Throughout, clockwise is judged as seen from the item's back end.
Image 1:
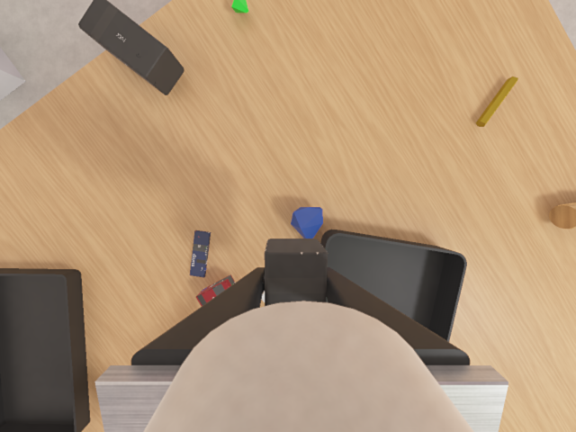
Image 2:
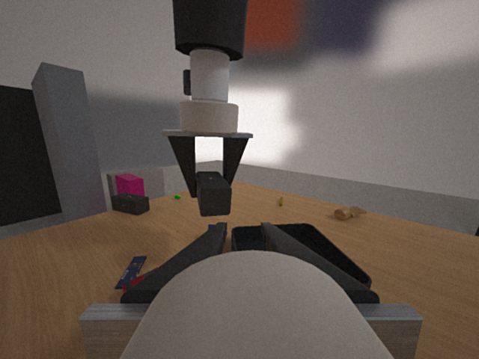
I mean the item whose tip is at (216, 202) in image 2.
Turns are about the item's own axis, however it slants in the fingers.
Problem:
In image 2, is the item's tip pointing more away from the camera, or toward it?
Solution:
Toward
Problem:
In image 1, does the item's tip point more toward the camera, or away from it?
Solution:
Away
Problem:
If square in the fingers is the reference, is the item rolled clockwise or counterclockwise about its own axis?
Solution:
Counterclockwise
